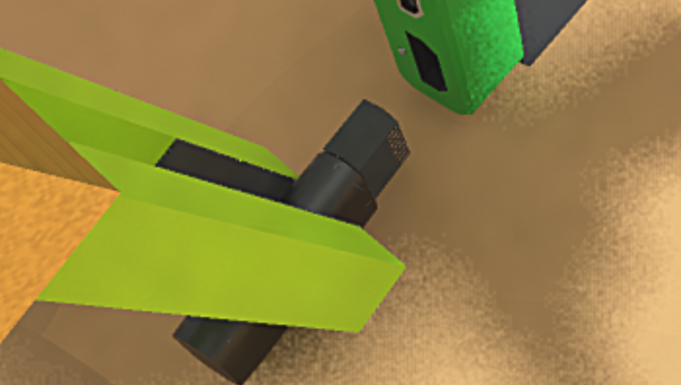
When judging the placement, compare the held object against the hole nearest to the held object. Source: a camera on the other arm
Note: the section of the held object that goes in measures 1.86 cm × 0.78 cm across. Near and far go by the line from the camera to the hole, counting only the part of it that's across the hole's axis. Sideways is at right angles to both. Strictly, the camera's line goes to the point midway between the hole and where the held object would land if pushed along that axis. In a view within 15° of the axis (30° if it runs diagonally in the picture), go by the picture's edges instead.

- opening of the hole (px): x=428, y=65
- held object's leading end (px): x=389, y=129
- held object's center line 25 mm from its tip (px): x=310, y=229
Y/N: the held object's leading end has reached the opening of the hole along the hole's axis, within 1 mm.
no
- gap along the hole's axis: 13.9 mm
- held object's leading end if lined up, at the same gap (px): x=382, y=113
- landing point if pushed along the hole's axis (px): x=433, y=81
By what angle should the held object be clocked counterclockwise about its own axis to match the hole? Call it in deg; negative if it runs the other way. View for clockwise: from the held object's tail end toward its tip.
-1
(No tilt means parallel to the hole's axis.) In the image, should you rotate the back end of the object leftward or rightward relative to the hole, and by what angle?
Leftward, 5°
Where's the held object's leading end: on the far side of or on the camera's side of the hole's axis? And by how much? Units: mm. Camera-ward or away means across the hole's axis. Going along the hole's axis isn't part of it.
5.4 mm to the far side
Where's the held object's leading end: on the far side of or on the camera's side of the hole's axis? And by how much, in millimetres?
5.4 mm to the far side
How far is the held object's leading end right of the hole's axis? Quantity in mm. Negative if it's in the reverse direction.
+3.3
